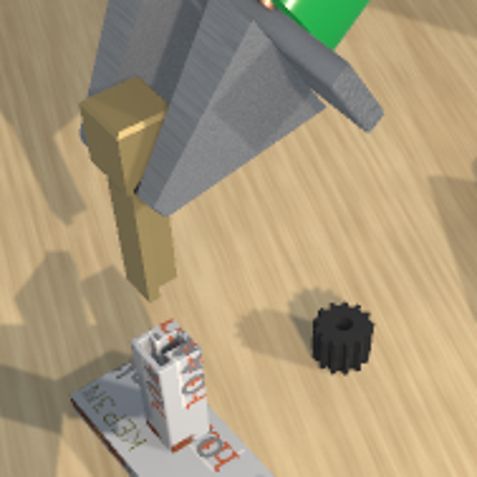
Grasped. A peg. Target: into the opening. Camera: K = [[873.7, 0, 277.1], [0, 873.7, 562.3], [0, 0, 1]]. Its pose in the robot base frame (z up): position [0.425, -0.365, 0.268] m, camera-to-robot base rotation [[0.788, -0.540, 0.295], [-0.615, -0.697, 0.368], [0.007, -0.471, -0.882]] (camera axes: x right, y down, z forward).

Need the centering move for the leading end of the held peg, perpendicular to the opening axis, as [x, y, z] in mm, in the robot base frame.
[0.2, 0.0, 0.0]
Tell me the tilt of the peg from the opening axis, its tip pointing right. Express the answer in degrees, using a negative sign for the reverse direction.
0
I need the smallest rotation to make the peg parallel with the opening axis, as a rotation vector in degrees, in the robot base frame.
[0, 0, 0]
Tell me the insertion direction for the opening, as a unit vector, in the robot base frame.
[0.00, 0.00, -1.00]
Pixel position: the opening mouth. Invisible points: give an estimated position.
(165, 344)
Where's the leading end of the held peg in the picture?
(155, 281)
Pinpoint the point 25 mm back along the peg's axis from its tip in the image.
(144, 211)
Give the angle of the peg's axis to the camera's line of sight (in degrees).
46
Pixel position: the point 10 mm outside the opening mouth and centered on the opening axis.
(162, 322)
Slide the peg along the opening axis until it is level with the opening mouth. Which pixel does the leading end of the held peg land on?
(165, 345)
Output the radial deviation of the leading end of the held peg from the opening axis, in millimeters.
0.2
